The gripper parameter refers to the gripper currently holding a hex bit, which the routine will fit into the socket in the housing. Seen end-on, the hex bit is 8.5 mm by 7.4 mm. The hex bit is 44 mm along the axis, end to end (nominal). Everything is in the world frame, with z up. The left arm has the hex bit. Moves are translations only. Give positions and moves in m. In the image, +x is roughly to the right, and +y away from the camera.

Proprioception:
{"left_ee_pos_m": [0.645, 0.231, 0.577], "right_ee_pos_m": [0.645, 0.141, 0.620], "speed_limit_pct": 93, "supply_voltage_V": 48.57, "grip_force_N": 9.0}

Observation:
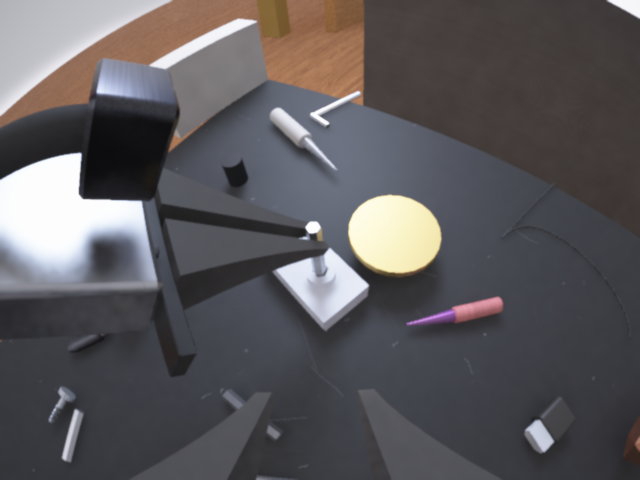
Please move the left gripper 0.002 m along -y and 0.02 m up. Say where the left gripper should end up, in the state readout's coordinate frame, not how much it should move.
[0.645, 0.229, 0.597]
